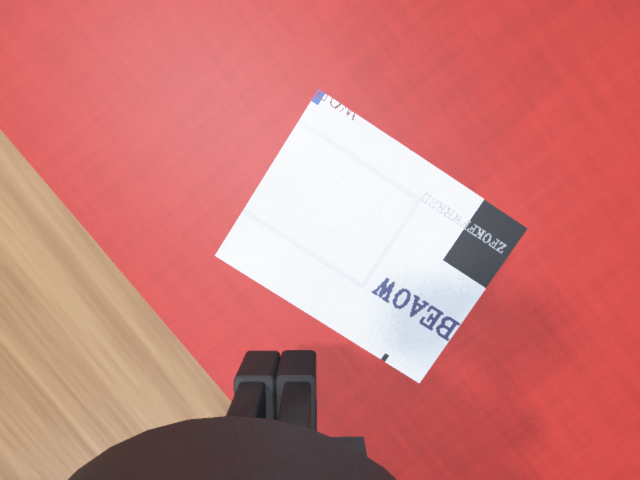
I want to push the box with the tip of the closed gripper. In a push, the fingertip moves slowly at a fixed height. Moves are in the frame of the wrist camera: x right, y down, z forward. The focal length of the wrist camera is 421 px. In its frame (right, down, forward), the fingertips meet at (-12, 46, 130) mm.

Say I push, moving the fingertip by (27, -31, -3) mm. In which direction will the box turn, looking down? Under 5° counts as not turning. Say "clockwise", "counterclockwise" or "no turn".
counterclockwise
